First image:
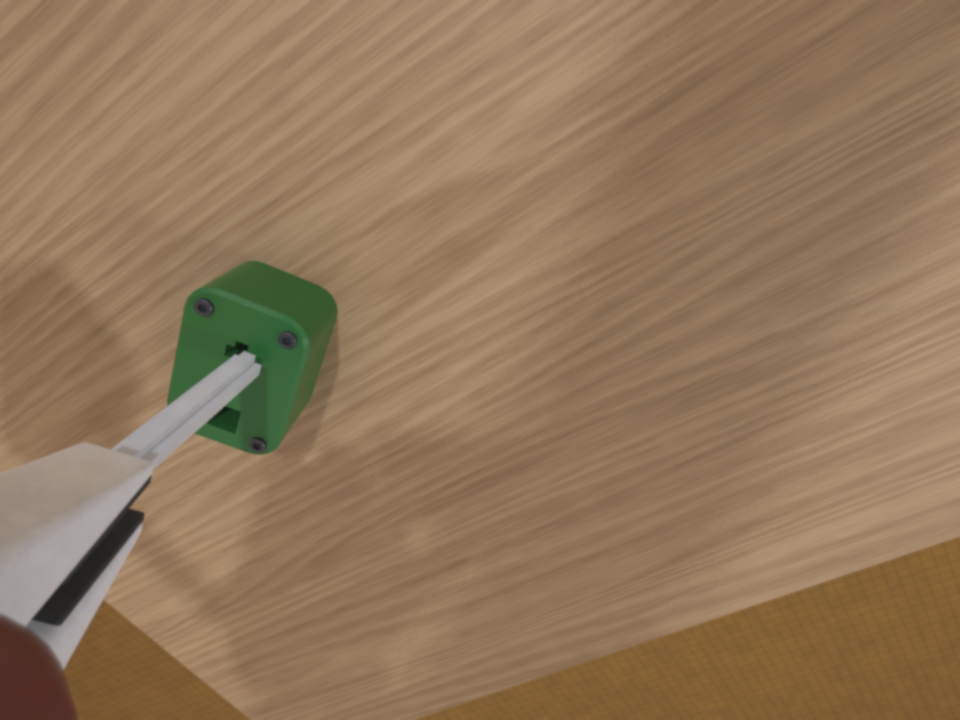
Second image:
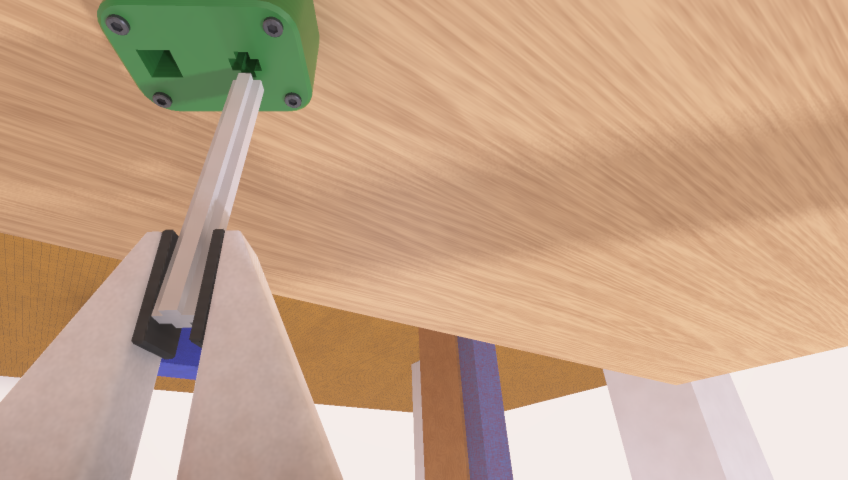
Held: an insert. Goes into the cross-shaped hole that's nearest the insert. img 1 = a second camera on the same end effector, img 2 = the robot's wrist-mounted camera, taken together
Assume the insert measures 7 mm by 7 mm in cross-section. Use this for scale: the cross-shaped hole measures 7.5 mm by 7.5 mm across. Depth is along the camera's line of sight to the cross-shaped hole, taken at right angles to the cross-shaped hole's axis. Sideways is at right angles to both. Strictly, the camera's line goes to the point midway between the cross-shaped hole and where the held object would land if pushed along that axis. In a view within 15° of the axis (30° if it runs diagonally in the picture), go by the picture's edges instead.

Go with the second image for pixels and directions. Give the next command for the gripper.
Tilt the insert's rear end 3° to the far side, pivoting on its tip. Shift the insert 2.0 mm left and 3.0 mm to the near side. Then push it straight in.
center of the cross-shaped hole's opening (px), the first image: (239, 355)
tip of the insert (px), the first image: (247, 364)
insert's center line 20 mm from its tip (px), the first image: (201, 402)
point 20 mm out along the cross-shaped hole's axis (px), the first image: (198, 392)
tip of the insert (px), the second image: (248, 85)
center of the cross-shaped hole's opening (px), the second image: (245, 64)
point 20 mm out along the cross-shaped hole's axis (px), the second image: (230, 118)
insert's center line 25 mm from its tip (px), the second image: (228, 151)
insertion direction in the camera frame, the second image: [-0.05, -0.85, 0.53]
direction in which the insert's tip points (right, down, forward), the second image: [-0.06, -0.81, 0.58]
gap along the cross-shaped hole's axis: 3.5 mm
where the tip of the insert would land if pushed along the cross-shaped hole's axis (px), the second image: (251, 76)
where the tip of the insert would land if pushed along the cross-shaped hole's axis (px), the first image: (253, 359)
